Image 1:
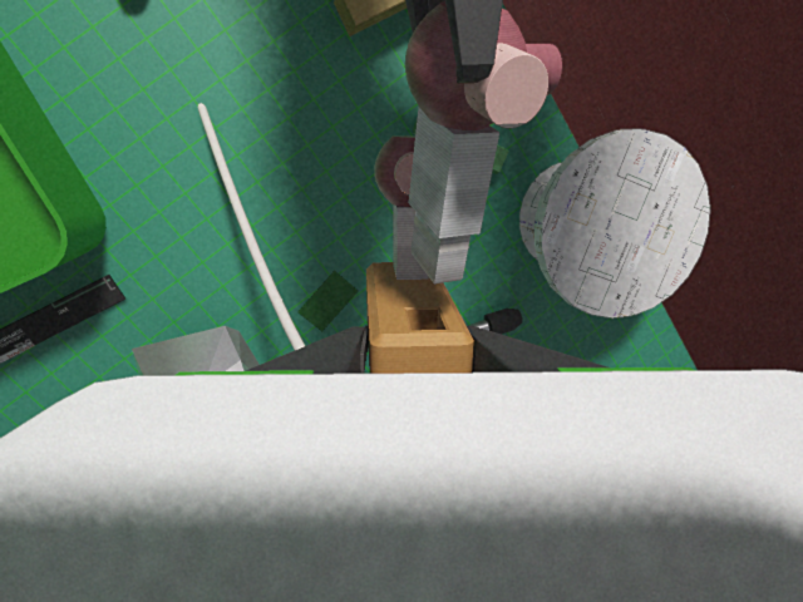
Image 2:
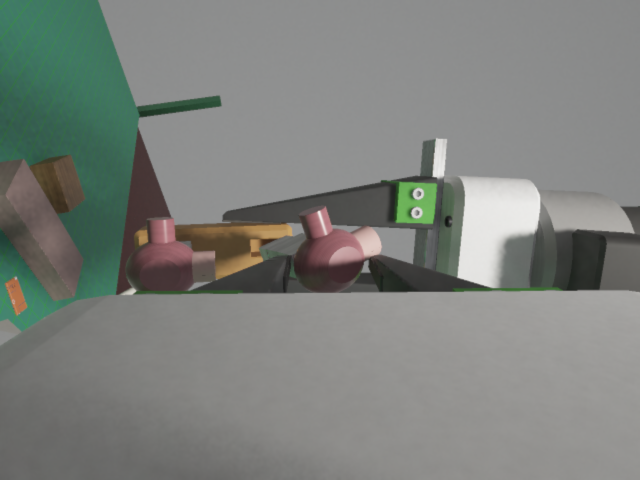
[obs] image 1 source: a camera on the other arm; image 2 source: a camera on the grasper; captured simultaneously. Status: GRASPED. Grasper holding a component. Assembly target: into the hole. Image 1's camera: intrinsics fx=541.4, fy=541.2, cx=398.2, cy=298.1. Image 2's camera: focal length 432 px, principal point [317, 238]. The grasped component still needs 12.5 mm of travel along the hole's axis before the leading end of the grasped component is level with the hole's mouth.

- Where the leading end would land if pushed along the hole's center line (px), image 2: [270, 243]
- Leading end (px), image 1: [435, 266]
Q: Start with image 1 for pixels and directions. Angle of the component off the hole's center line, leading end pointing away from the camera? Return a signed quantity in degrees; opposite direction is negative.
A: 17
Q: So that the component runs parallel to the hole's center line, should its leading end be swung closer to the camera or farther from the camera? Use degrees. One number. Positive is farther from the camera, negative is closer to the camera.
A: -17
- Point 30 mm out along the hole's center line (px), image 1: [428, 184]
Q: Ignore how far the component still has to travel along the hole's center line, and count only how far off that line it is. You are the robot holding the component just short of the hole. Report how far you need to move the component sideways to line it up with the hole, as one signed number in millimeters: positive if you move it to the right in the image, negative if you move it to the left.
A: -1.9 mm
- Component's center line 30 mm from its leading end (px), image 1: [455, 130]
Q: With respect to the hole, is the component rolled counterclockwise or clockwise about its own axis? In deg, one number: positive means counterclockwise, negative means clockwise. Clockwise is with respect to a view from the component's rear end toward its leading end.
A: 18
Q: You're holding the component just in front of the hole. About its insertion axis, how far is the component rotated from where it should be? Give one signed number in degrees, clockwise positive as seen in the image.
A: -18°
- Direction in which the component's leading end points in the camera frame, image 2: [-0.51, -0.08, 0.86]
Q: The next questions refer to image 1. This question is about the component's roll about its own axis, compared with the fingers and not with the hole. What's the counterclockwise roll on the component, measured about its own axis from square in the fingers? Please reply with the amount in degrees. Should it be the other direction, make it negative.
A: 20
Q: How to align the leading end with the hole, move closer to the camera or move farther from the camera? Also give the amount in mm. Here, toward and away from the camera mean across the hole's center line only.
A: Farther, 1.3 mm
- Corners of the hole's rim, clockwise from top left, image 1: [406, 308], [437, 307], [446, 328], [411, 329]
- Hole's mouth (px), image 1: [425, 317]
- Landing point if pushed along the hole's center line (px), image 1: [434, 320]
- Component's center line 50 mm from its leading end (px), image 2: [344, 264]
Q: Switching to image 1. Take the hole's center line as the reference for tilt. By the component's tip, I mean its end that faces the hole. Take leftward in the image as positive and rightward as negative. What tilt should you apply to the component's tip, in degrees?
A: -6°
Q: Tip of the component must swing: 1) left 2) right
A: 2
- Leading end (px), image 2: [274, 248]
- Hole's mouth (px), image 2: [267, 247]
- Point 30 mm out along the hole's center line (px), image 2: [276, 262]
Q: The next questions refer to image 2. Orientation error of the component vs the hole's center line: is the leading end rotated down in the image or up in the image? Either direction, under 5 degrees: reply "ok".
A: ok
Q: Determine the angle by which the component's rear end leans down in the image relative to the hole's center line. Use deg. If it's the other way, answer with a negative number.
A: -4
